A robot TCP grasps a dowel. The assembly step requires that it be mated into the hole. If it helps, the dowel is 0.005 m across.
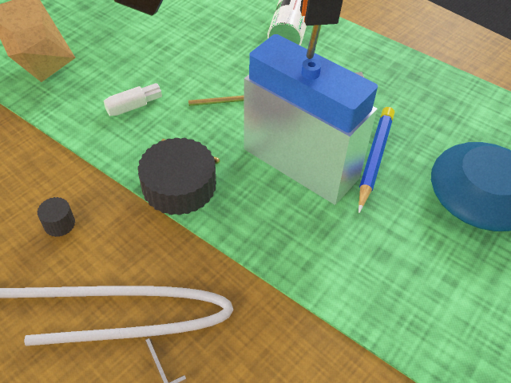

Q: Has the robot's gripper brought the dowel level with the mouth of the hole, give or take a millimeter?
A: Yes
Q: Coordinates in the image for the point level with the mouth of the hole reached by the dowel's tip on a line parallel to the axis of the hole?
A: [309, 58]
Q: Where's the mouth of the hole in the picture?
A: [311, 64]
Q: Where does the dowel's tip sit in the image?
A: [309, 58]
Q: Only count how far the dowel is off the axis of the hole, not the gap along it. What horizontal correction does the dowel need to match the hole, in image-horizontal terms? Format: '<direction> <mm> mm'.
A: right 2.1 mm
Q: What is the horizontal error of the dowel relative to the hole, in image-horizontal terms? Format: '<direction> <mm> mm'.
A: left 2.1 mm
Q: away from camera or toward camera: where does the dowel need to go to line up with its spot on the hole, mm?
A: toward camera, 6.1 mm
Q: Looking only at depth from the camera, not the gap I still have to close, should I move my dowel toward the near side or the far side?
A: Toward the near side.
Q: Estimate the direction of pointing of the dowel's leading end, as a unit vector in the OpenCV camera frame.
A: [-0.12, 0.59, 0.80]
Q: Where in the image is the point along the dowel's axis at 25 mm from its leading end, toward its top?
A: [316, 26]
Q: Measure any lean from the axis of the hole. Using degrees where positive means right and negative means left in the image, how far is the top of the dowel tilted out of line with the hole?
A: 6°
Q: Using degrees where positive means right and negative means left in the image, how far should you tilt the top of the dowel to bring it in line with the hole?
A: -6°
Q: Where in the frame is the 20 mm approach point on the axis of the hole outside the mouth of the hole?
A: [314, 39]
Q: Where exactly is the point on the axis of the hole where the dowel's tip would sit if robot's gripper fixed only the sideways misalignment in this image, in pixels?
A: [311, 64]
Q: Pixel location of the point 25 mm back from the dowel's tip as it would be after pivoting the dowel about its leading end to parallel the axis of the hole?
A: [312, 26]
